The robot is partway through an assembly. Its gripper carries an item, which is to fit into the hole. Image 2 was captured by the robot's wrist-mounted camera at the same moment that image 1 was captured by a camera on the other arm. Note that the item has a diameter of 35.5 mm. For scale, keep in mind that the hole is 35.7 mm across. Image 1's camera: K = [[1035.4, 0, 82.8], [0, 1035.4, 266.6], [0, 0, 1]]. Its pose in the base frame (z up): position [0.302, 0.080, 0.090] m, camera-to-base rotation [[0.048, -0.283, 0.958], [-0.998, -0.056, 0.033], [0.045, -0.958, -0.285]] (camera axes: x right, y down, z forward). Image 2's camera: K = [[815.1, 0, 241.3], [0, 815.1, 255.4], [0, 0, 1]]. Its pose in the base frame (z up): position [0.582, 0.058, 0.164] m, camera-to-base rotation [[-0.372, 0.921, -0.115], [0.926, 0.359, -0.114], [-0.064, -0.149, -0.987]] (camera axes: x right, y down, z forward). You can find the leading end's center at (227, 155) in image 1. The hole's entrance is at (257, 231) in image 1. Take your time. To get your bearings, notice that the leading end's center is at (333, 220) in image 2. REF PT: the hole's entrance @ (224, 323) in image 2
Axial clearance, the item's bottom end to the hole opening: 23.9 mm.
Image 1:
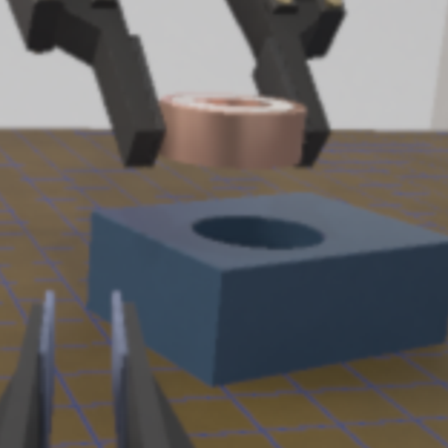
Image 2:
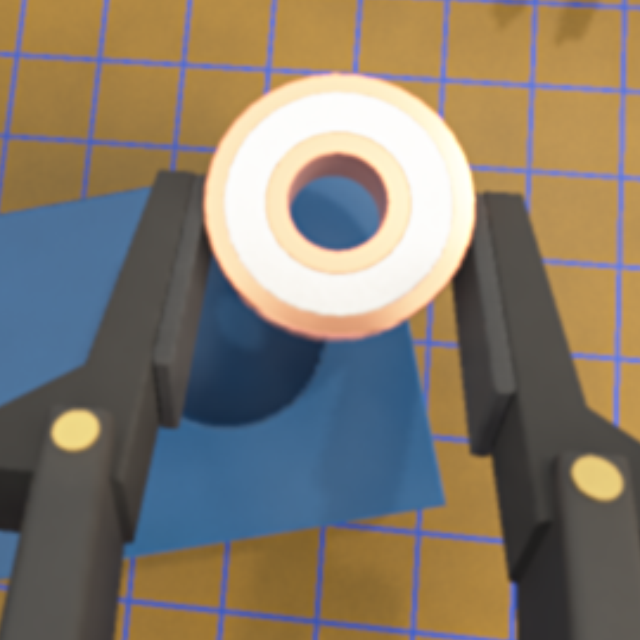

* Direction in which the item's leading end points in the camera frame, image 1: [-0.04, 0.96, 0.28]
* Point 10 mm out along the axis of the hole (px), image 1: (261, 195)
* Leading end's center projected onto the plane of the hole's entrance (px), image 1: (220, 247)
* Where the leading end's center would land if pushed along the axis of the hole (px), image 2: (326, 246)
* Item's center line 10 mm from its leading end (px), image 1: (231, 114)
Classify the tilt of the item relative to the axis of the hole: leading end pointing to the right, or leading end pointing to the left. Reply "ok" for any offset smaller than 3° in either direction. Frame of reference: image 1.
ok
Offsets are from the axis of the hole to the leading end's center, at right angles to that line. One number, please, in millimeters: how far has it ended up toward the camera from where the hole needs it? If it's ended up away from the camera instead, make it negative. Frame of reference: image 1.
+20.5 mm
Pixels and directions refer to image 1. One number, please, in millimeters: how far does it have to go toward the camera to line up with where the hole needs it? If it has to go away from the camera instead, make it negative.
-20.5 mm
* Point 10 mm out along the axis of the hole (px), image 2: (219, 319)
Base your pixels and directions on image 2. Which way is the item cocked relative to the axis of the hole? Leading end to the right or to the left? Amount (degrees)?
0°
